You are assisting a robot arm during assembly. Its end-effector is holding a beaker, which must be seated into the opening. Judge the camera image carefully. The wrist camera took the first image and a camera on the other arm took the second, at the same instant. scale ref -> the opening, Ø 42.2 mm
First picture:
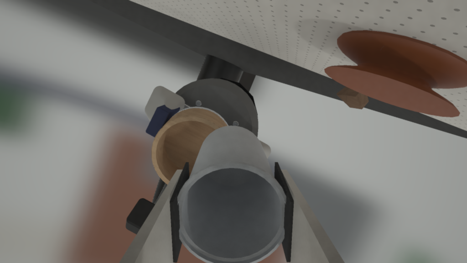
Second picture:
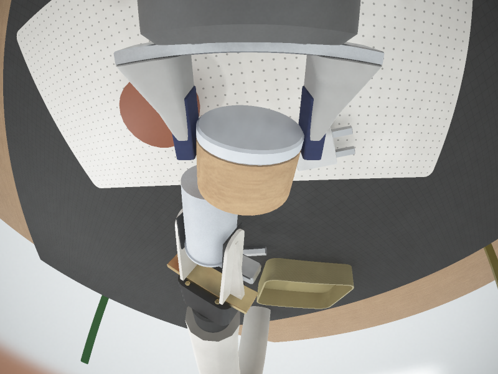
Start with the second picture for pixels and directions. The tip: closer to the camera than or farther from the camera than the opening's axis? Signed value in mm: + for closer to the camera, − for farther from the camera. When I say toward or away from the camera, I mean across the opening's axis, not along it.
-14.7

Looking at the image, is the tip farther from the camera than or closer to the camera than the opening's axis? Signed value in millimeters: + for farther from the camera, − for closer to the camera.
14.7

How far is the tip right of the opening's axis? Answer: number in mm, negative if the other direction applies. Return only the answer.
-18.5

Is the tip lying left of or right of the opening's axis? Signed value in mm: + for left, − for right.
18.5
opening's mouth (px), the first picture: [191, 155]
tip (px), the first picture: [231, 157]
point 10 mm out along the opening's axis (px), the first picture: [189, 161]
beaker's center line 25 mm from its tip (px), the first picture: [231, 174]
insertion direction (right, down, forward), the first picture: [-0.01, -0.24, 0.97]
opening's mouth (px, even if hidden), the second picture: [244, 182]
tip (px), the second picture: [210, 179]
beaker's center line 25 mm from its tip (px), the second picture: [210, 209]
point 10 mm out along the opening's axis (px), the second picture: [242, 196]
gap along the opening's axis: 11.2 mm
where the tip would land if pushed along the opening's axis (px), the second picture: [210, 164]
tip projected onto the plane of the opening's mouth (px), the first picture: [231, 150]
